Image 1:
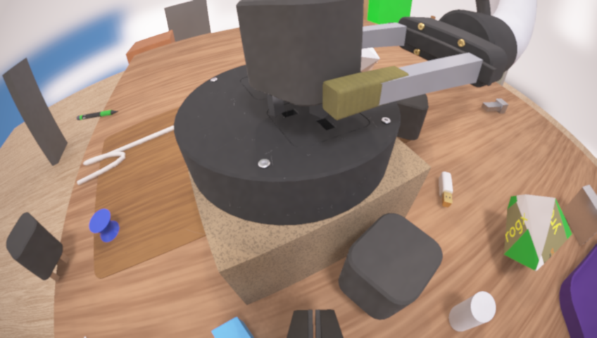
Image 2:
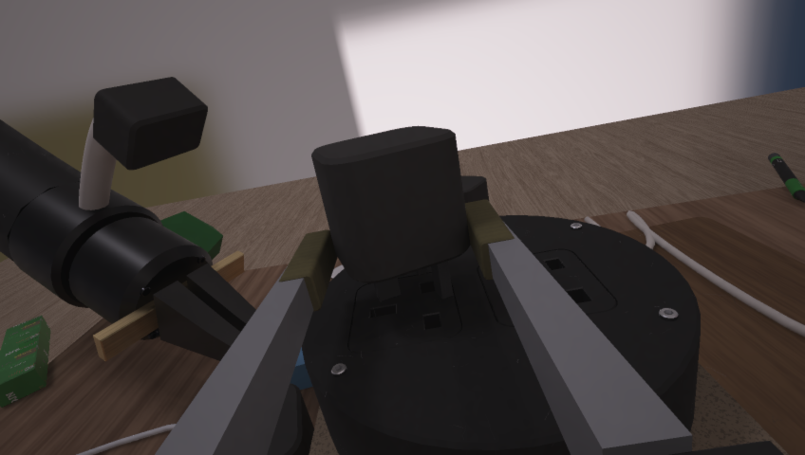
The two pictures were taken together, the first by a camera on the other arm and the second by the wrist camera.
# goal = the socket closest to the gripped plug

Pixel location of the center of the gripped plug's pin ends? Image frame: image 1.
[306, 110]

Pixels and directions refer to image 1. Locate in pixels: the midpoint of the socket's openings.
[317, 115]

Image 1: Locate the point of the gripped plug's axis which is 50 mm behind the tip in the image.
[300, 7]

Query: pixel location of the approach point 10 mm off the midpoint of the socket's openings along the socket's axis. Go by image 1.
[318, 98]

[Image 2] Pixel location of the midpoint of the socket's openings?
[403, 306]

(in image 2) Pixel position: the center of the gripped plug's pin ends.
[408, 290]

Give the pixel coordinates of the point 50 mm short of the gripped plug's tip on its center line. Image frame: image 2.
[382, 157]

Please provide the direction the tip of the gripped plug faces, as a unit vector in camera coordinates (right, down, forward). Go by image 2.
[0.18, 0.93, 0.32]

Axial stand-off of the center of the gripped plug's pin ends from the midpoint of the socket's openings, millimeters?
3.5 mm

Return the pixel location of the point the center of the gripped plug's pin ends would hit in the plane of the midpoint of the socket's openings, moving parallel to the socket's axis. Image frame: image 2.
[409, 298]

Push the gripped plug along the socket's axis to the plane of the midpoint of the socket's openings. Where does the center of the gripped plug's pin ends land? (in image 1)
[306, 115]

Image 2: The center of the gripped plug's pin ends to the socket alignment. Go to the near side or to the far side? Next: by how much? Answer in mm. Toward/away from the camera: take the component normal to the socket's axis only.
near side, 4.5 mm

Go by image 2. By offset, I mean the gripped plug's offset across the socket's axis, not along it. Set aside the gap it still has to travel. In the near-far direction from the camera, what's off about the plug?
It's too far from the camera.

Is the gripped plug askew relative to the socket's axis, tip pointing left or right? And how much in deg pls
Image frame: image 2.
left, 1 deg

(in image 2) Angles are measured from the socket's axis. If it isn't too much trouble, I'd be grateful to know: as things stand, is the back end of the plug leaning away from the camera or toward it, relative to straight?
Away

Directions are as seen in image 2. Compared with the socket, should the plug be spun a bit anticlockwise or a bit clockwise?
clockwise

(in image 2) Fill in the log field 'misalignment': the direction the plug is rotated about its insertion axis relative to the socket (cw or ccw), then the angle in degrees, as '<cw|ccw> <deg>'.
ccw 20
